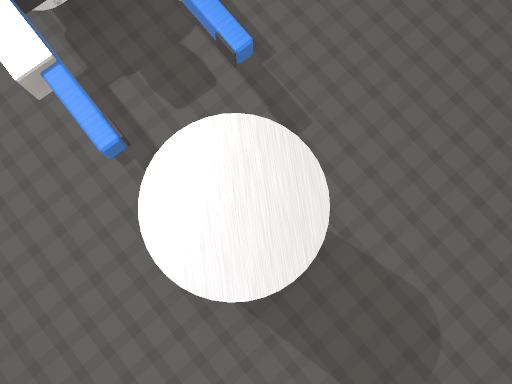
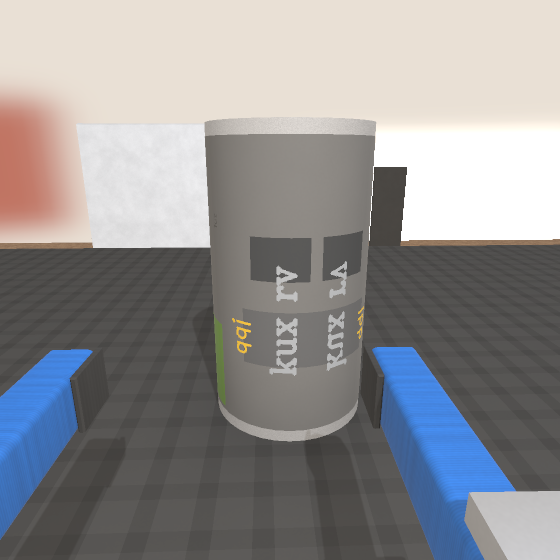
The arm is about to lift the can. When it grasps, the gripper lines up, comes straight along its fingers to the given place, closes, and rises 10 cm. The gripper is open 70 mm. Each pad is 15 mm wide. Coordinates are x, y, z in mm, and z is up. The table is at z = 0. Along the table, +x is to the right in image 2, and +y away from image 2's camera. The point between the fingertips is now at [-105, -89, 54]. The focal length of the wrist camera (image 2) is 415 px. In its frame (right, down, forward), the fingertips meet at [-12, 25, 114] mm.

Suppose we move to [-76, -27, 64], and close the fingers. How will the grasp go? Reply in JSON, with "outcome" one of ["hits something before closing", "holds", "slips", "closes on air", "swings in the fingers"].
{"outcome": "hits something before closing"}

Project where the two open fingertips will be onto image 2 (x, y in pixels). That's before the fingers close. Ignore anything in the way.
[236, 273] and [406, 272]

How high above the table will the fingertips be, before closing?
64 mm
